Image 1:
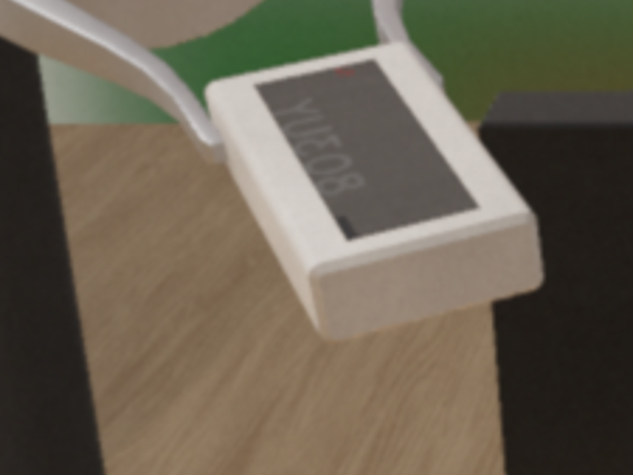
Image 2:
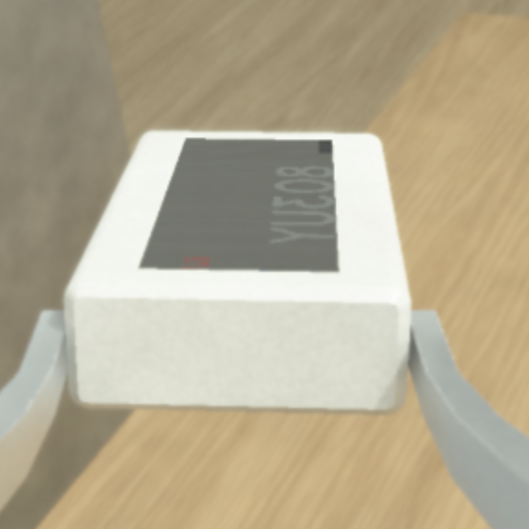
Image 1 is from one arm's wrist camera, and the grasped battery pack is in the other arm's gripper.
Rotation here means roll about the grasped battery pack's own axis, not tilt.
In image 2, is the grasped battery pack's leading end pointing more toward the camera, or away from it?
away
